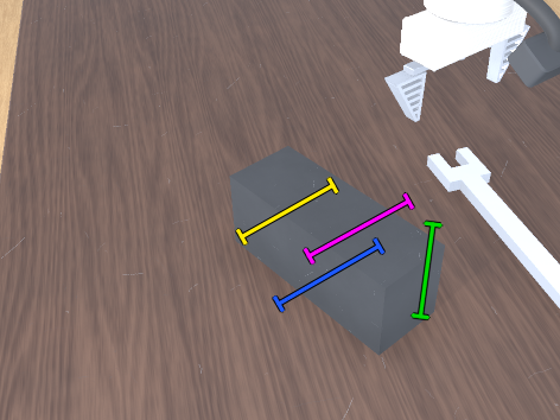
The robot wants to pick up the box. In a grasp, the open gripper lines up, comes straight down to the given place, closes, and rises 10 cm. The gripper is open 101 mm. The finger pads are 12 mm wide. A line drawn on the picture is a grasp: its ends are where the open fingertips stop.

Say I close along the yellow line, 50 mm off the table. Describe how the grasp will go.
It's held firmly, and lifts cleanly.
